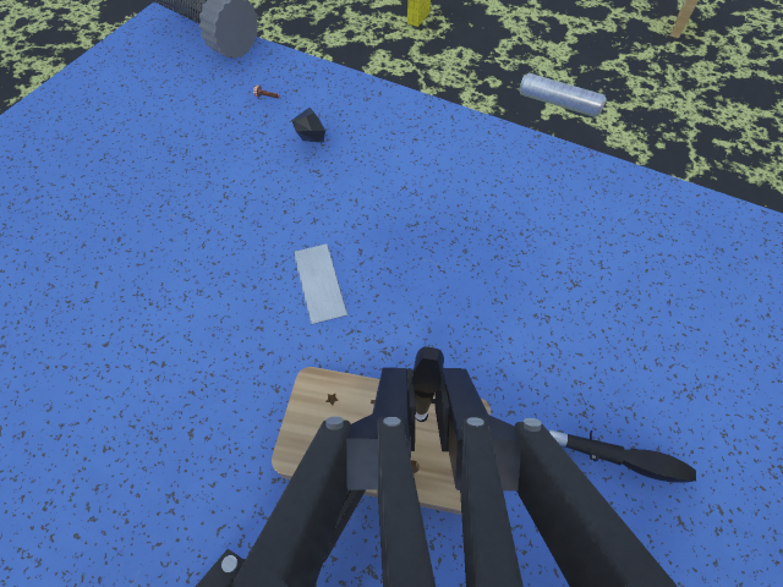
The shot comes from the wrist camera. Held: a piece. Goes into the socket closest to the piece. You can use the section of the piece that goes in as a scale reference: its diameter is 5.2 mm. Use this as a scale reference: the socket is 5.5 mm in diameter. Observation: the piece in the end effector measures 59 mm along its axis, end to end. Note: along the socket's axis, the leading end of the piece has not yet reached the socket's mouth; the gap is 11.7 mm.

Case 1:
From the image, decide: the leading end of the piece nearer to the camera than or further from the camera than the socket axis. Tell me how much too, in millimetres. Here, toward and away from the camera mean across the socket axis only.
Nearer, 2.8 mm

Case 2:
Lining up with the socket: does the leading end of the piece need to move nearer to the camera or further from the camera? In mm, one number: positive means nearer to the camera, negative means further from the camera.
-2.8
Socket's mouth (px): (421, 415)
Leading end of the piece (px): (420, 413)
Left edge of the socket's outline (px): (414, 414)
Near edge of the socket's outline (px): (420, 422)
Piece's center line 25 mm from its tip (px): (424, 392)
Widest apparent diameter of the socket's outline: 13 px
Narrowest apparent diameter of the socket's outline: 13 px
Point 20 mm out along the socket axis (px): (424, 400)
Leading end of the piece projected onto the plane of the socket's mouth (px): (419, 422)
